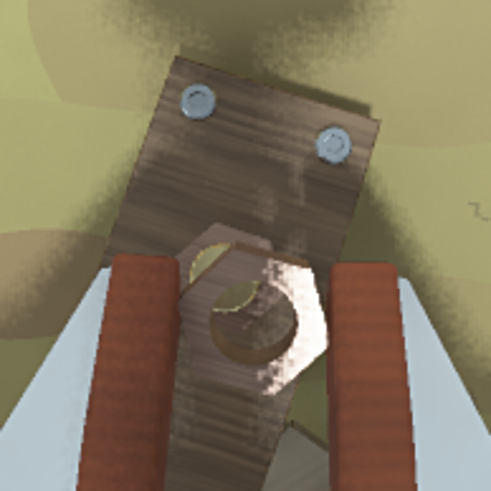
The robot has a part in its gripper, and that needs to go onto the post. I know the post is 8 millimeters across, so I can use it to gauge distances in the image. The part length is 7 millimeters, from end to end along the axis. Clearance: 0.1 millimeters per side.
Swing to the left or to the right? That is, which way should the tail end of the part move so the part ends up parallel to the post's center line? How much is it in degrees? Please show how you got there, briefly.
Leading end at (253, 310)
10 mm back along its center line: (253, 331)
If it were straight, that would be at (254, 313)
The difference has a component of 1.4 px to the left
At about 11.22 px/mm, that's 1.4 / 11.22 = 0.1 mm
Its tail end leans asin(0.1 / 10) = 1° that way, so its leading end points to the right
Answer: 1 degree right
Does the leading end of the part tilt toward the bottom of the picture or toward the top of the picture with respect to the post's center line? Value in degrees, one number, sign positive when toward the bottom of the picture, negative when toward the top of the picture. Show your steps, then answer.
Leading end at (253, 310)
10 mm back along its center line: (253, 331)
If it were straight, that would be at (254, 313)
The difference has a component of 17.7 px toward the bottom of the picture
At about 10.89 px/mm, that's 17.7 / 10.89 = 1.6 mm
Its tail end leans asin(1.6 / 10) = 9° that way, so its leading end points toward the top of the picture
Answer: -9
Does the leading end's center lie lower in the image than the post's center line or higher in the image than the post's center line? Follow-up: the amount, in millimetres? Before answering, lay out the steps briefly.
Leading end at (253, 310), post at (224, 278)
Gap along the axis ≈ 9.5 mm
Pushed straight on, it lands at (253, 307)
Its miss has a component of 29.1 px toward the bottom of the picture
Scale that way ≈ 8.85 px/mm
Offset = 29.1 / 8.85 = 3.3 mm
Answer: 3.3 mm lower
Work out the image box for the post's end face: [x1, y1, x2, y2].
[189, 244, 258, 311]
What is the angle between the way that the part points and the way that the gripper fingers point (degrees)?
42
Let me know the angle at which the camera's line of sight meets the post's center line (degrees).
1
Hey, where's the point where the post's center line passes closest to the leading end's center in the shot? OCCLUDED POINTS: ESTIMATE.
(221, 277)
